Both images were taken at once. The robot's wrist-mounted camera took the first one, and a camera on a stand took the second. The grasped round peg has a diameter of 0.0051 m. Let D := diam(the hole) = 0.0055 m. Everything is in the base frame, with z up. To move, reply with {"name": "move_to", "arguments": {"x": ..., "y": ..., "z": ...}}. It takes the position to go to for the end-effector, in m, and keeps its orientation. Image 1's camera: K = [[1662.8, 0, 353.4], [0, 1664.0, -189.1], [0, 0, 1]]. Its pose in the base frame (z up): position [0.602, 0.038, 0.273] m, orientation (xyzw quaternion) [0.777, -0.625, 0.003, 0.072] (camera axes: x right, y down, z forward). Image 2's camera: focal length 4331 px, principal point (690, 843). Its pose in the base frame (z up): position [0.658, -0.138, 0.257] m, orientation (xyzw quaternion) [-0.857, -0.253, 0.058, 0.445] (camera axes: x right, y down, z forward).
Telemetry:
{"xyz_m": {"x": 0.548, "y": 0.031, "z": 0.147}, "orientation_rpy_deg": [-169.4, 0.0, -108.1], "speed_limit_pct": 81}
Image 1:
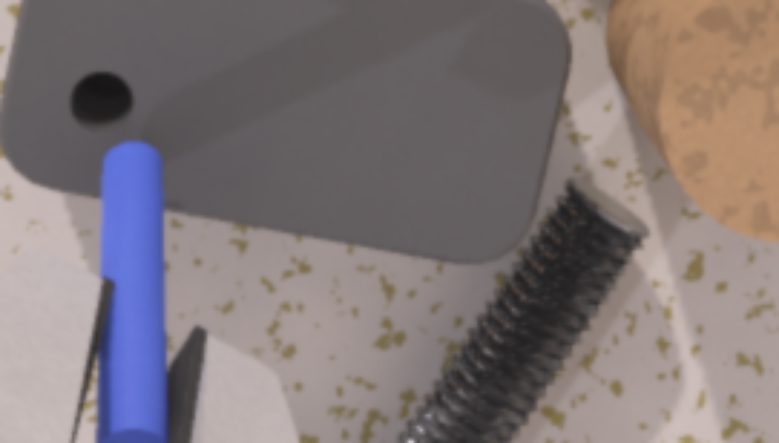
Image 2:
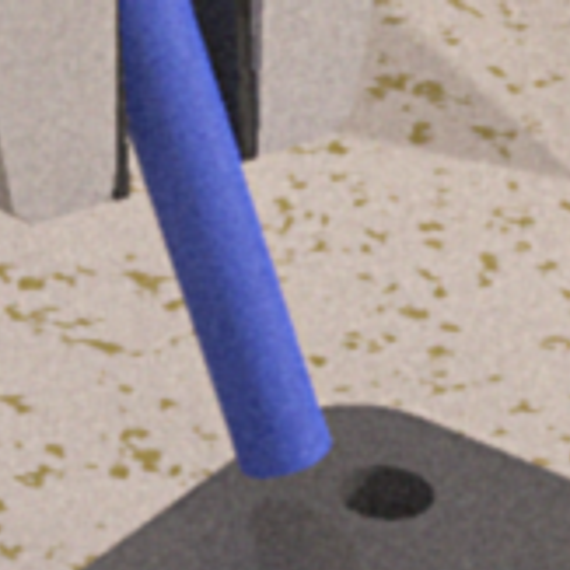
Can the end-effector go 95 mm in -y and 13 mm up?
{"name": "move_to", "arguments": {"x": 0.548, "y": -0.064, "z": 0.160}}
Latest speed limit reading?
81%
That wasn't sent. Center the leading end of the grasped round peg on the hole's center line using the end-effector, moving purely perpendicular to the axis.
{"name": "move_to", "arguments": {"x": 0.552, "y": 0.035, "z": 0.147}}
